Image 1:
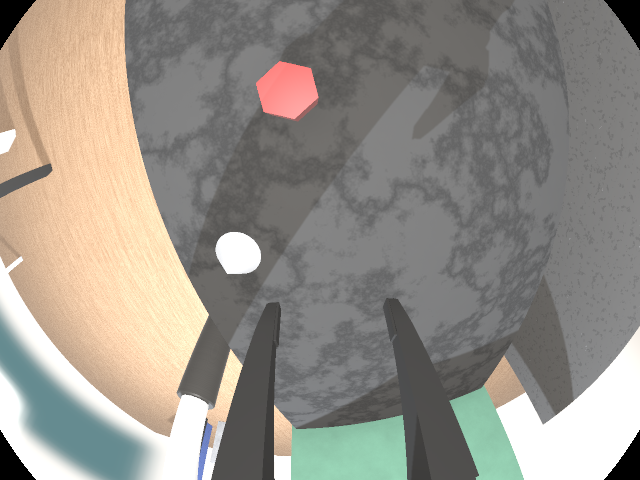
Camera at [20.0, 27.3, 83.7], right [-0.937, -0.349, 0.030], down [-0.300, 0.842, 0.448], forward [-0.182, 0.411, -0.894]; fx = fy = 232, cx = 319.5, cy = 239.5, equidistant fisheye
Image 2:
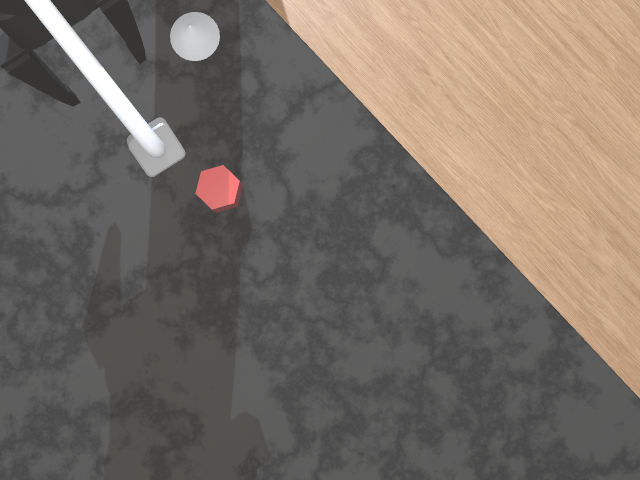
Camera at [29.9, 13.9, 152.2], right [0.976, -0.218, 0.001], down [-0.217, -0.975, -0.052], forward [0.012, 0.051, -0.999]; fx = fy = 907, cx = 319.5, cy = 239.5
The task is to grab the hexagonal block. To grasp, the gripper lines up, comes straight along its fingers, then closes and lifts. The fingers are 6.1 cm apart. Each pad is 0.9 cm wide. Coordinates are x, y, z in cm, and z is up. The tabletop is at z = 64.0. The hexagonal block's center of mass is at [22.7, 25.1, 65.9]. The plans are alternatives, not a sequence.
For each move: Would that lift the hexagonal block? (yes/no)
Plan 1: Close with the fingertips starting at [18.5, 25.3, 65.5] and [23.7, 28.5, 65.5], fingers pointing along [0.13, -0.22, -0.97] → no
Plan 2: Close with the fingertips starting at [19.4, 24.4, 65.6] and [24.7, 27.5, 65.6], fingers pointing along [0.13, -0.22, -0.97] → yes
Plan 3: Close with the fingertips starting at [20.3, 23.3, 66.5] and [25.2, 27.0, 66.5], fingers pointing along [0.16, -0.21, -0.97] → yes
